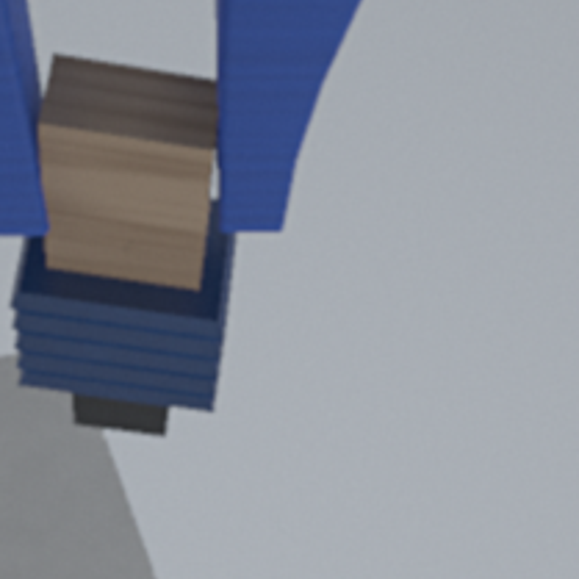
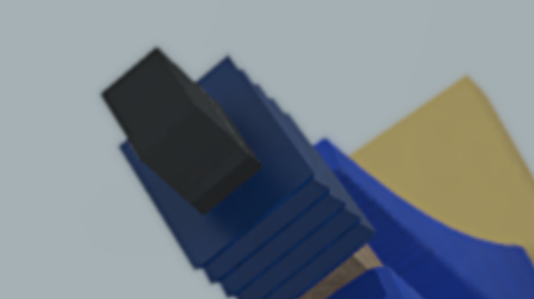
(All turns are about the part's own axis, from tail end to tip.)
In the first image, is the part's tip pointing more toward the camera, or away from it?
away
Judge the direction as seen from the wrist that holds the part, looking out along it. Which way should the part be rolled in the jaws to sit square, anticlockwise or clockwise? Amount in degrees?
anticlockwise, 8°
